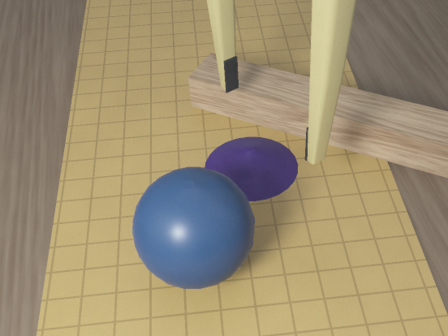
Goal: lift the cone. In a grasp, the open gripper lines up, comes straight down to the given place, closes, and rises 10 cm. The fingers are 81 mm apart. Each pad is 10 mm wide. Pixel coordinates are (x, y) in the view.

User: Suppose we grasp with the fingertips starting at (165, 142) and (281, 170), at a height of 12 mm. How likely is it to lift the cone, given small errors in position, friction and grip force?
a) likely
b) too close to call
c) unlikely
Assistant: c
